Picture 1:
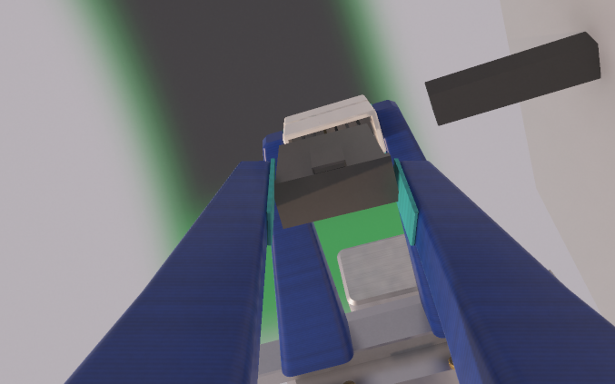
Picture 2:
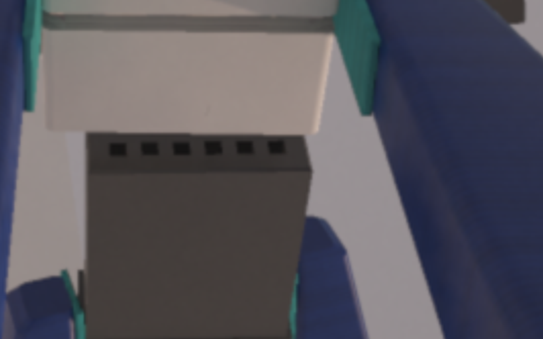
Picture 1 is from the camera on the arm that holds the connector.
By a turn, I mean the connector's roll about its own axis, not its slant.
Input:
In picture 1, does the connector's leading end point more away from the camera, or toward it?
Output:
Away
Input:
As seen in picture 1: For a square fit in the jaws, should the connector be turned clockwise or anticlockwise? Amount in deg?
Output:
14 degrees clockwise
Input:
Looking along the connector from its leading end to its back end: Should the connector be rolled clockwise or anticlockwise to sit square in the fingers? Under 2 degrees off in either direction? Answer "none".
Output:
Anticlockwise
